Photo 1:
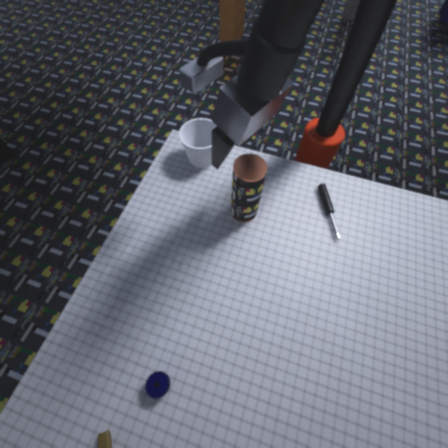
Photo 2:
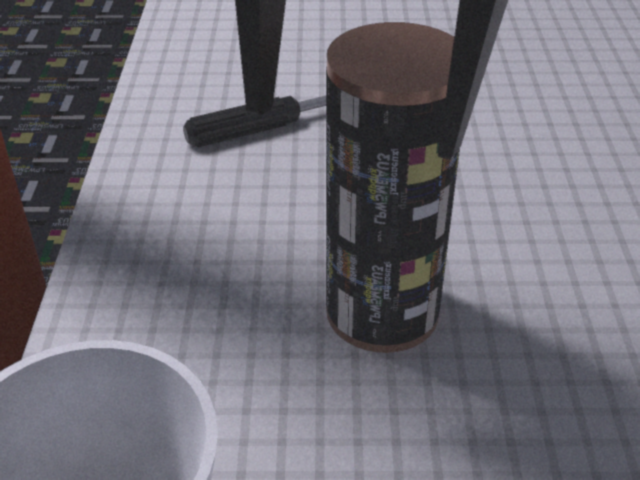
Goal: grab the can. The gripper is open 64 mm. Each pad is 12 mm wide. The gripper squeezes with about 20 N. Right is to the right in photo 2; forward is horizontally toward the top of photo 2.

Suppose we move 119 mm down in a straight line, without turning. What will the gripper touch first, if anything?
The can
